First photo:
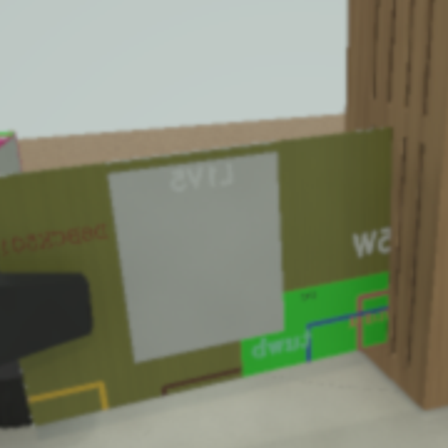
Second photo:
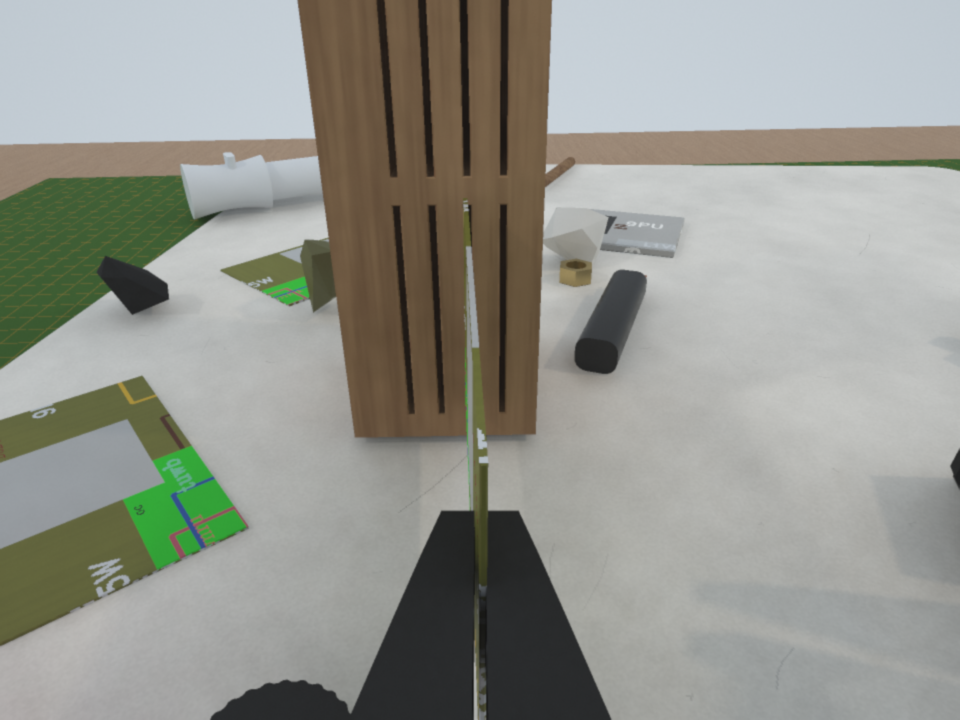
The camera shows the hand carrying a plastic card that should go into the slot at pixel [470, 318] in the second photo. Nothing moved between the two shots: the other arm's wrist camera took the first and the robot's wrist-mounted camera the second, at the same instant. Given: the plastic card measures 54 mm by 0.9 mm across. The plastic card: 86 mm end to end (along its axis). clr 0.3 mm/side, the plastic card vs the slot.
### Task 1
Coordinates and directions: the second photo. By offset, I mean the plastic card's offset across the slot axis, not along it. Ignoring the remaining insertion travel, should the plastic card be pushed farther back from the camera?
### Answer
Yes.
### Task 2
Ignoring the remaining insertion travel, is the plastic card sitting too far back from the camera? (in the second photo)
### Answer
No.
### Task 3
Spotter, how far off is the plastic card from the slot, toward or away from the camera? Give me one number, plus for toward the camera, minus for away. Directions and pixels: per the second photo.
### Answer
+2.9 mm
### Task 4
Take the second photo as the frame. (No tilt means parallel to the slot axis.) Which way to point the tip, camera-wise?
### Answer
Away from the camera.
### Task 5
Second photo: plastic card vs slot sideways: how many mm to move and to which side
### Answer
0.9 mm, right
